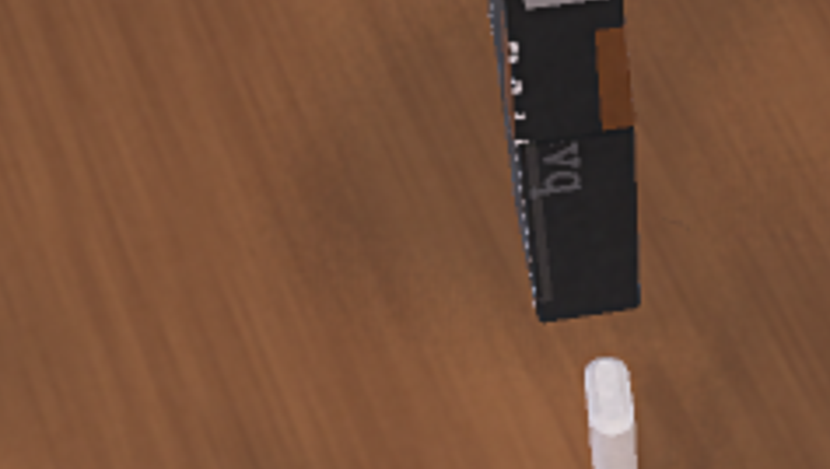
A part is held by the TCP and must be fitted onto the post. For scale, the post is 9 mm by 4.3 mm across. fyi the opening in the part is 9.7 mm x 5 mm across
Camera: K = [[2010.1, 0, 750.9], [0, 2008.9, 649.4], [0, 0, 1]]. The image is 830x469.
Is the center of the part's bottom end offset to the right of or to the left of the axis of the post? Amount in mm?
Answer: 2 mm left

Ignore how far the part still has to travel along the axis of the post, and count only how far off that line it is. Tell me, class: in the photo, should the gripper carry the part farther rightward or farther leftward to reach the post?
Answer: It should carry it farther rightward.

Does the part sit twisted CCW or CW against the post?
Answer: It sits twisted 3° CCW.

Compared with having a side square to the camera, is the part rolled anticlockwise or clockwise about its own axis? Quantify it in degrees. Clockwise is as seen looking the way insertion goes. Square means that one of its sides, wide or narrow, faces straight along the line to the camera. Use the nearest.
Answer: 6° anticlockwise

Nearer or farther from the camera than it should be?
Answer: farther

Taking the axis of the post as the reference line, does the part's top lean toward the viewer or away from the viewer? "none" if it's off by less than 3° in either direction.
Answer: none

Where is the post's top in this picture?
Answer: (608, 389)

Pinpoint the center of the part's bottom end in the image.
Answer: (577, 252)

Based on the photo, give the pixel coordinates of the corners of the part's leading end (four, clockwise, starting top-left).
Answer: (513, 196), (614, 181), (642, 309), (538, 326)

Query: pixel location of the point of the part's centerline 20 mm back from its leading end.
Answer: (564, 104)

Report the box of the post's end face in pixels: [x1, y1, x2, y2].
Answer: [595, 360, 622, 419]

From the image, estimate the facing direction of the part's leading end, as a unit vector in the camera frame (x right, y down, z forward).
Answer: [-0.03, 0.40, 0.92]

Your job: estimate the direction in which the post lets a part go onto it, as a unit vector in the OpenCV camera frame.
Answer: [-0.03, 0.40, 0.92]

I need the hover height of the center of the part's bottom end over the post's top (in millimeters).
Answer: 22

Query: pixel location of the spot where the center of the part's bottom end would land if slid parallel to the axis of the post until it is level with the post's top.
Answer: (589, 385)

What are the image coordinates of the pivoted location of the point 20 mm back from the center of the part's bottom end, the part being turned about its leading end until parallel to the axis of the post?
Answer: (563, 104)
